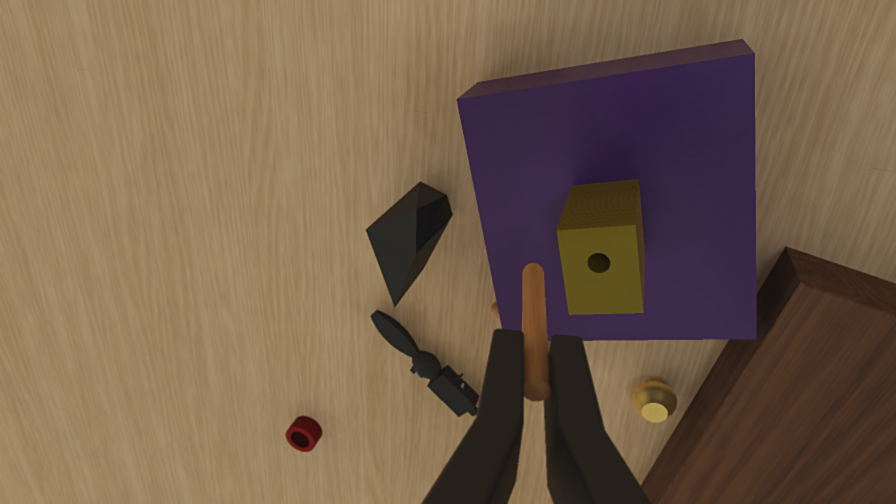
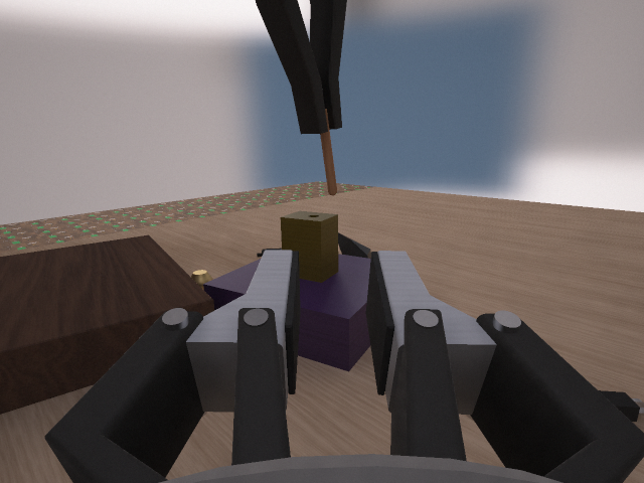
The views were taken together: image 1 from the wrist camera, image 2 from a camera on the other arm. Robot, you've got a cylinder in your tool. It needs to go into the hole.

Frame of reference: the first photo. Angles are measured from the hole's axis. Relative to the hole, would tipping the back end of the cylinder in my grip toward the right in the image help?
No
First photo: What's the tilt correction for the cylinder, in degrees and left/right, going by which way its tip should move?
10.3° right
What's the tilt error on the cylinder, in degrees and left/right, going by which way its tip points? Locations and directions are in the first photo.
10.3° left
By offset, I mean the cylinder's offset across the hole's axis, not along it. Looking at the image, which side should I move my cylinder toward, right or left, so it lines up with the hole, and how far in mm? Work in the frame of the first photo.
Right, 18.8 mm
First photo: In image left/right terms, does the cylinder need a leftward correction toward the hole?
No
